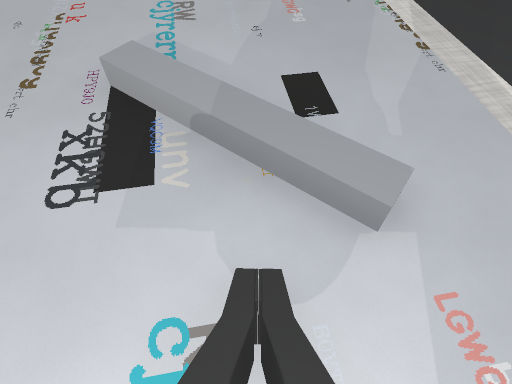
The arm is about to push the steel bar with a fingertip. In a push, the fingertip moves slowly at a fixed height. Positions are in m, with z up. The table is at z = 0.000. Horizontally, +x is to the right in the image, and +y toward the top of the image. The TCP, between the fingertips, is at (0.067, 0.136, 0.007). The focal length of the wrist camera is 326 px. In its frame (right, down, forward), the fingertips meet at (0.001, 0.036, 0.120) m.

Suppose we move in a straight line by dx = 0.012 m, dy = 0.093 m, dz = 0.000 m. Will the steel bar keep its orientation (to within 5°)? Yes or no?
No

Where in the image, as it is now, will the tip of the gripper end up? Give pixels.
(279, 120)

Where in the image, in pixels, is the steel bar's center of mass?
(232, 118)

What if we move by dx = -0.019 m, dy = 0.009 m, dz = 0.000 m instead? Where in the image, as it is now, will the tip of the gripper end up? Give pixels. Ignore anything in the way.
(209, 265)

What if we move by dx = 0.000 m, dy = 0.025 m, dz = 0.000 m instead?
(258, 229)

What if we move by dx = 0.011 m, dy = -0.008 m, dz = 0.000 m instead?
(289, 310)
